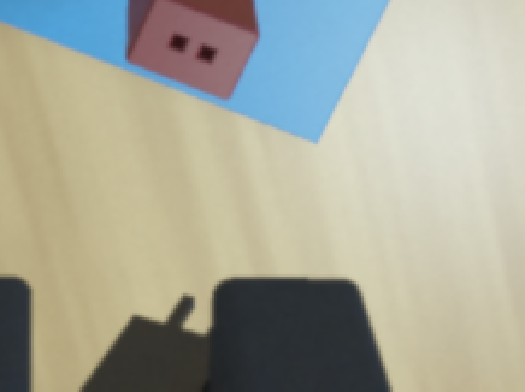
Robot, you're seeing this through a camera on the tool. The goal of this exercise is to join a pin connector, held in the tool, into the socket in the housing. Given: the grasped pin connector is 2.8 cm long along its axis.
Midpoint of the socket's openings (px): x=192, y=48
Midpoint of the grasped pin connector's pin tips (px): x=208, y=306
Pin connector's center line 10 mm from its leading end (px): x=168, y=371
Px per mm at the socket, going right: 8.7
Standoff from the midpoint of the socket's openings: 43.1 mm
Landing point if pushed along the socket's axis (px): x=192, y=48
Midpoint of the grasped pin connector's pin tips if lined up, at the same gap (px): x=208, y=306
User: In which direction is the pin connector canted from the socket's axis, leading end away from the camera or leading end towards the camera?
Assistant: Away
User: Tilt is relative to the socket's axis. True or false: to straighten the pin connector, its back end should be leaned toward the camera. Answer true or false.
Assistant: false
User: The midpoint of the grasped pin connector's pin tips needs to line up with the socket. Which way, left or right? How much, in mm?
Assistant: 0.0 mm
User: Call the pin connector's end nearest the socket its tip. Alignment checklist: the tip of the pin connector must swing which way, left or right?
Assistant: left
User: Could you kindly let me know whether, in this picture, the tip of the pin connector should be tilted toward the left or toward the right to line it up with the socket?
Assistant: The tip should be tilted toward the left.
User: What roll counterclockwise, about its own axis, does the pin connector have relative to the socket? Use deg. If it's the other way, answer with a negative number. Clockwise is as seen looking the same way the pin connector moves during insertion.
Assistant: +21
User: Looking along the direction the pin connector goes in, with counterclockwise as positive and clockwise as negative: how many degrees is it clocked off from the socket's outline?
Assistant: 21°
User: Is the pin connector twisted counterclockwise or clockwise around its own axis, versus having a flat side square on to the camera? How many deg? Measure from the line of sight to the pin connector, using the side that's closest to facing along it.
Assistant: 25 deg counterclockwise
